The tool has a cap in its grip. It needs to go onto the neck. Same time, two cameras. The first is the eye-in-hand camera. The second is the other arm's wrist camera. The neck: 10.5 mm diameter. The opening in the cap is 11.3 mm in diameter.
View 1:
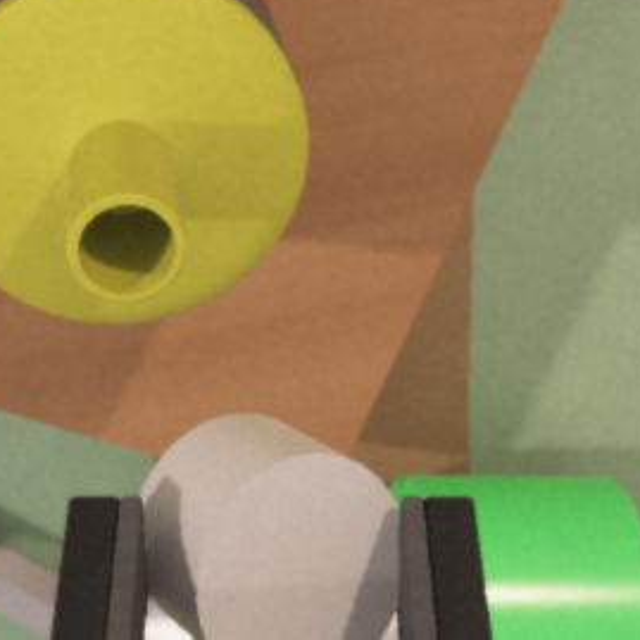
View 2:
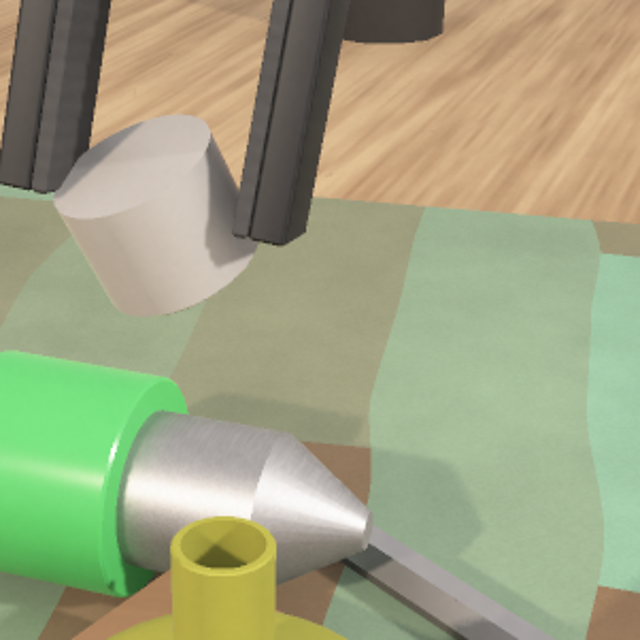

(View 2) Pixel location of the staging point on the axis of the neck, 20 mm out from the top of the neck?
(222, 363)
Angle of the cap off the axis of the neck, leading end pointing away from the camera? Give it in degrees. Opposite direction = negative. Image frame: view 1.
15
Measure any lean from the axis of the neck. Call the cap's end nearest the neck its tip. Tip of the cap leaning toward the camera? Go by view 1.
No
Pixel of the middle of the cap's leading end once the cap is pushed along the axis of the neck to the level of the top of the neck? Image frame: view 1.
(207, 354)
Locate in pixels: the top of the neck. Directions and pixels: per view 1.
(127, 249)
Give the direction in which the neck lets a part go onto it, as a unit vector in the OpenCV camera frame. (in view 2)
[-0.03, 0.88, 0.47]
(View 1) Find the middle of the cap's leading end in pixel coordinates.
(232, 521)
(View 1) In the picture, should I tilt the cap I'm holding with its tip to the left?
No
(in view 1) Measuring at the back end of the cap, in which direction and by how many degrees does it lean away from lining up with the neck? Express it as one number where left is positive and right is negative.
-21°
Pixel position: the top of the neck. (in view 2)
(223, 543)
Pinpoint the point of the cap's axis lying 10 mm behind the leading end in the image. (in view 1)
(292, 563)
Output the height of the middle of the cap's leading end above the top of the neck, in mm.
24.7 mm
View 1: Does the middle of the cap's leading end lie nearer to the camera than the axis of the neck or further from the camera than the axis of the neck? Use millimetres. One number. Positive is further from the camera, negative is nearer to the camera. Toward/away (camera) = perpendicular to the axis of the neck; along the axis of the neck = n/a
11.2
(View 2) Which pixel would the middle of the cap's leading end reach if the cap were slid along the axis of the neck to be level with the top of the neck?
(188, 479)
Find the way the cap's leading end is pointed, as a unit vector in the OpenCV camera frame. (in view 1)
[-0.44, 0.01, 0.90]
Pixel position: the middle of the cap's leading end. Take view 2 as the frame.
(184, 264)
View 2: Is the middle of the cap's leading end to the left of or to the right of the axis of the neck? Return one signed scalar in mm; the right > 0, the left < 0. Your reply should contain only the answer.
-3.5
